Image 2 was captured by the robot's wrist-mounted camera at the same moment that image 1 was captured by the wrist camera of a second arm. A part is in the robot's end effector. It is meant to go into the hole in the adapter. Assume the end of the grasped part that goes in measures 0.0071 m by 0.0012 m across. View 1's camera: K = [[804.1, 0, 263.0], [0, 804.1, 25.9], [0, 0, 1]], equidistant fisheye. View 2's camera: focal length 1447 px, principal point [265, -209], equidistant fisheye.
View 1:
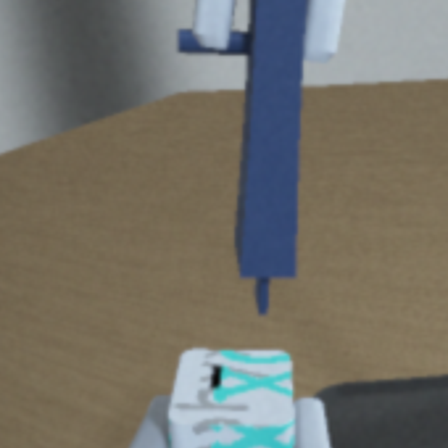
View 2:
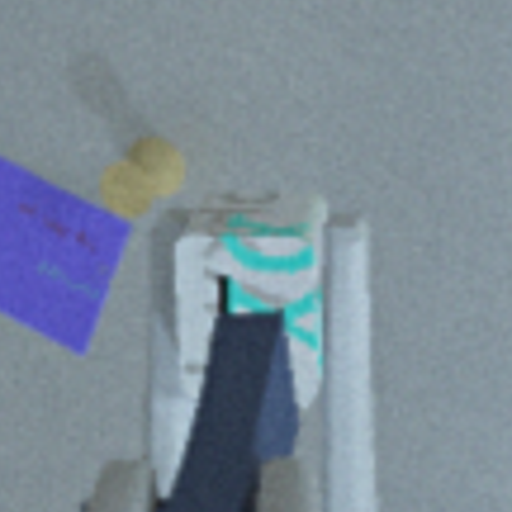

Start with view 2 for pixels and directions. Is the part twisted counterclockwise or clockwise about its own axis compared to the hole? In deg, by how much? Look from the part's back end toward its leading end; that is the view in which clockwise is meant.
Counterclockwise, 6°
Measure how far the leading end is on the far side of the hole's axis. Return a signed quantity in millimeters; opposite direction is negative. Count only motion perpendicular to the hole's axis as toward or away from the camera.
-2.5
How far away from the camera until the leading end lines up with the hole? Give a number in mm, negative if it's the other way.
2.5
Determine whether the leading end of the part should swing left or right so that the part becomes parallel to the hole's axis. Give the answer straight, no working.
Right
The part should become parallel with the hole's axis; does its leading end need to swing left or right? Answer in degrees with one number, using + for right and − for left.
3
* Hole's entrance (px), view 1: [216, 376]
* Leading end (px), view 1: [260, 304]
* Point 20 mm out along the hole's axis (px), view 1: [213, 245]
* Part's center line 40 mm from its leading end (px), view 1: [276, 9]
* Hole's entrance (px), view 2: [224, 303]
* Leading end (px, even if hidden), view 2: [264, 342]
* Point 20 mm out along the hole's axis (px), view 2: [191, 377]
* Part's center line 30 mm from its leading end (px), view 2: [233, 481]
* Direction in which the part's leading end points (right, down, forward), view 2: [0.09, -0.05, 0.99]
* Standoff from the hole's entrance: 11.3 mm
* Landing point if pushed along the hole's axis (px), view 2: [278, 303]
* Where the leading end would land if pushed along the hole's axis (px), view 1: [260, 376]
